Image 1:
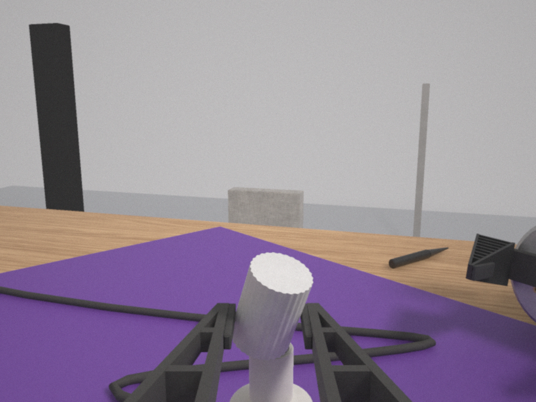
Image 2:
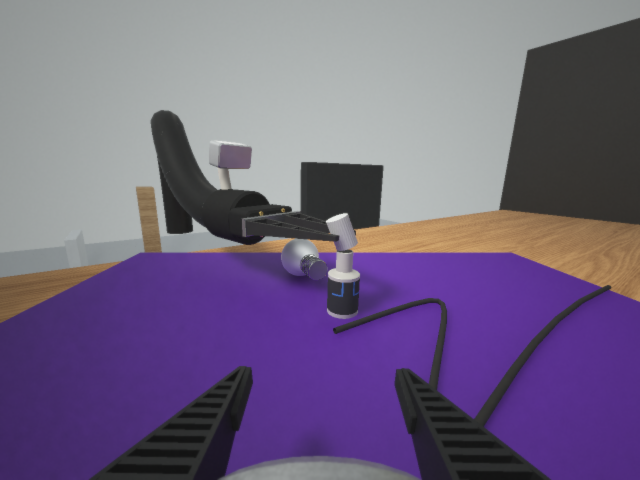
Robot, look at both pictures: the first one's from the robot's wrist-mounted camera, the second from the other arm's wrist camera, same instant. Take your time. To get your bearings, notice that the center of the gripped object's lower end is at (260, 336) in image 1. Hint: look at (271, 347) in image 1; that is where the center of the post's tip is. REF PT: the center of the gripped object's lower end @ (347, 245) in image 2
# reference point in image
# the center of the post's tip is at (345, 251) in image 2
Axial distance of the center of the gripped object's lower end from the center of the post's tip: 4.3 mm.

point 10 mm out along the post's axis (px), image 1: (271, 321)
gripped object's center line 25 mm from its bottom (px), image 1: (278, 283)
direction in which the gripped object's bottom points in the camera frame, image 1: [-0.25, 0.85, 0.46]
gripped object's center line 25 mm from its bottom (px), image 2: (338, 222)
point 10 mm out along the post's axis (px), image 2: (345, 241)
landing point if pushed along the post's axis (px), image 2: (347, 250)
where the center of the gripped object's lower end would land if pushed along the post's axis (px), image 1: (260, 347)
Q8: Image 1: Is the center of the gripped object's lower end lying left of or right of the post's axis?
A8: left
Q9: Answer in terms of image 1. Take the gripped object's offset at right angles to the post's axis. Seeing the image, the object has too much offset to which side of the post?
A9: The left
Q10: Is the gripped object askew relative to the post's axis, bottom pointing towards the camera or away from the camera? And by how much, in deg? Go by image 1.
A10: away, 17°
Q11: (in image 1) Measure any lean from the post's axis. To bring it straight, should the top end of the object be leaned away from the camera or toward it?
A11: Lean it 17 degrees away from the camera.
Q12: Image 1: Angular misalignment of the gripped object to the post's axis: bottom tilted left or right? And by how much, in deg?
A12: left, 14°
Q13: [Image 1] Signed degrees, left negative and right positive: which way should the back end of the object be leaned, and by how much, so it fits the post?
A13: -14°
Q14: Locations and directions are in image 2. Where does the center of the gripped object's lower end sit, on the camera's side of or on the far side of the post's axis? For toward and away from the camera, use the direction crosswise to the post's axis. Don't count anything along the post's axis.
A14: far side
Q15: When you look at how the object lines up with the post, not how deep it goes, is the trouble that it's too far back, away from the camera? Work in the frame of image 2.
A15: Yes
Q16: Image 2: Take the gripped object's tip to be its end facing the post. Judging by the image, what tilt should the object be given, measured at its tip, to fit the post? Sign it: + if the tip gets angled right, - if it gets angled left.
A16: -22°
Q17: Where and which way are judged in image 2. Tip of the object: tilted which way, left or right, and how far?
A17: 22° to the right
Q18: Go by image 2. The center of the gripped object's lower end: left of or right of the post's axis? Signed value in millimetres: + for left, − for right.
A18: -2
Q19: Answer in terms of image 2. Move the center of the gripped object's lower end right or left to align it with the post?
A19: left
